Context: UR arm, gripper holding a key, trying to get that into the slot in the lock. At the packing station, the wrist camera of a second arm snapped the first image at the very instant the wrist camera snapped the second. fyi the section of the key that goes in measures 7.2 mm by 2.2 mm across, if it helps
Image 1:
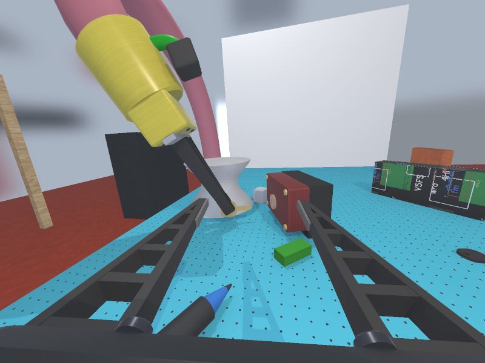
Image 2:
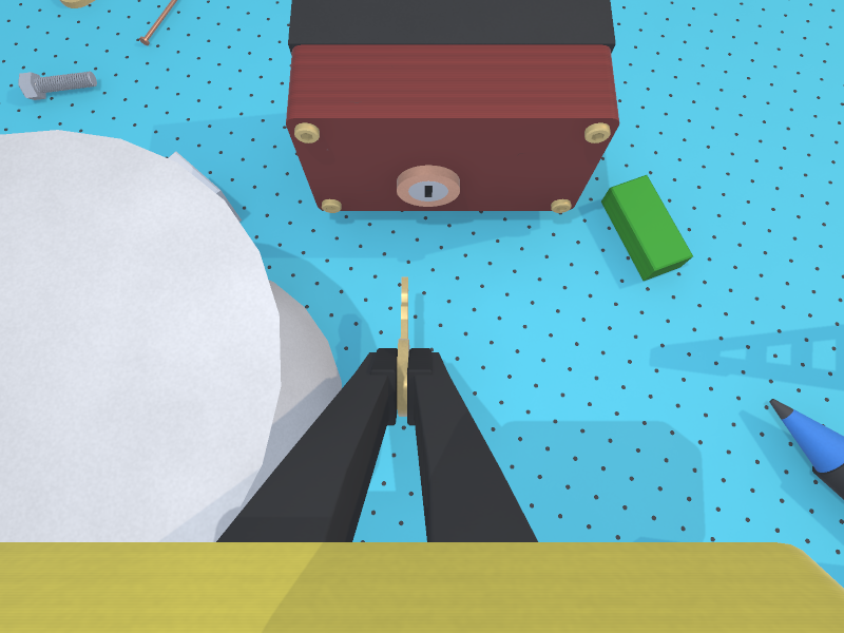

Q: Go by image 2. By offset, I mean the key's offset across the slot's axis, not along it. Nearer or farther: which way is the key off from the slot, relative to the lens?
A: Farther

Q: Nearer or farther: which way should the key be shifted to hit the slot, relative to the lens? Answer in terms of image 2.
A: Nearer

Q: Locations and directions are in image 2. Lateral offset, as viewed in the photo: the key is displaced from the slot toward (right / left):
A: Left

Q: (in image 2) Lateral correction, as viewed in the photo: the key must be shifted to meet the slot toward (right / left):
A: Right
